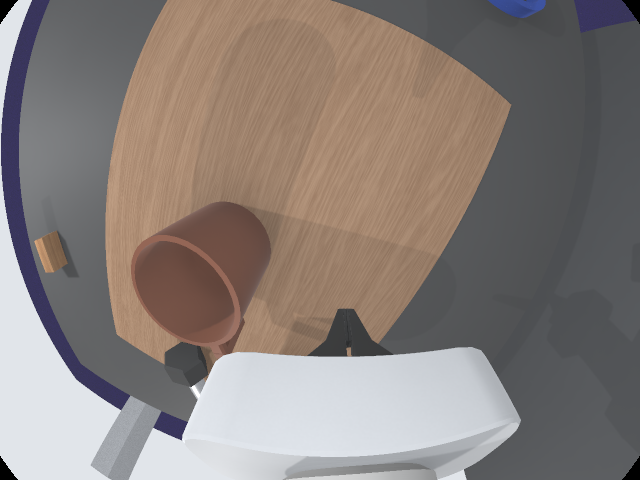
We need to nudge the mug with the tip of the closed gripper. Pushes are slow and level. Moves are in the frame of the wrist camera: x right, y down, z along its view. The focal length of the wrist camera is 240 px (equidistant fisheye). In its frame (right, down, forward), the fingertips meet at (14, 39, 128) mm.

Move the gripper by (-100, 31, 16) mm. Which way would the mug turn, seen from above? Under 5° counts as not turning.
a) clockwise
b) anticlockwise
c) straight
a

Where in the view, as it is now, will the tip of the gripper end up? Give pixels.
(198, 340)
